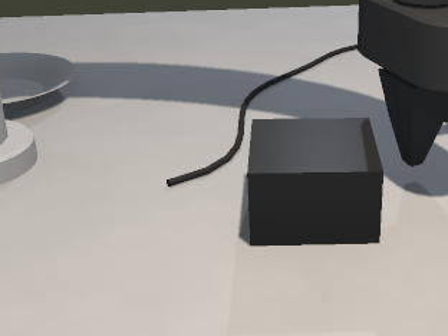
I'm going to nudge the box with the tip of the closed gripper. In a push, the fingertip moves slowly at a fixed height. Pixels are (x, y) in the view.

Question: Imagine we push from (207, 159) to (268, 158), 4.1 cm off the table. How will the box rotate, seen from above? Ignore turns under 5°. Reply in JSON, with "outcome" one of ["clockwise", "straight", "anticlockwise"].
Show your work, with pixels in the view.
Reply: In the view, it goes mostly right.
The center of mass is at (313, 178). Projected to the push's height, it's at (313, 158).
The push's line passes through the center of mass.
Pushing right, through the center of mass, slides it with almost no turn.
Answer: {"outcome": "straight"}
